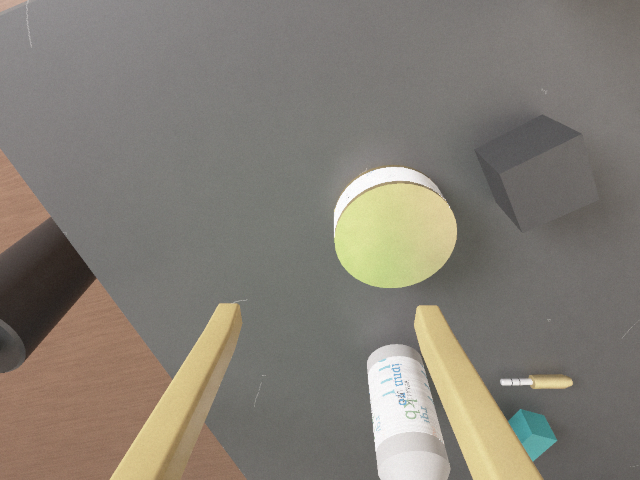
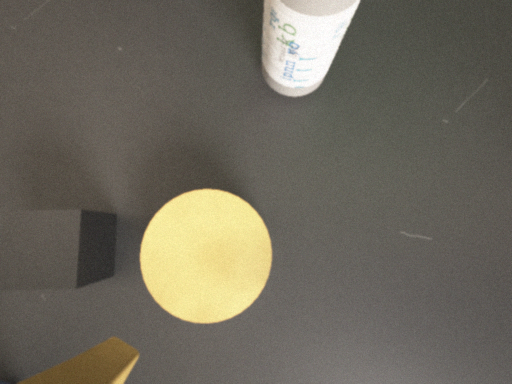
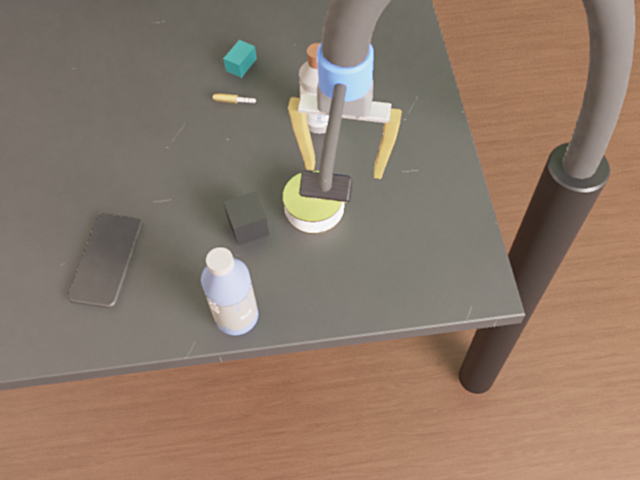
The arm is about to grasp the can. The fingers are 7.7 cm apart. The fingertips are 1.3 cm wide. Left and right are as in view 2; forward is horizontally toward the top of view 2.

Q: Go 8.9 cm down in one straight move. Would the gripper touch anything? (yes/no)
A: no
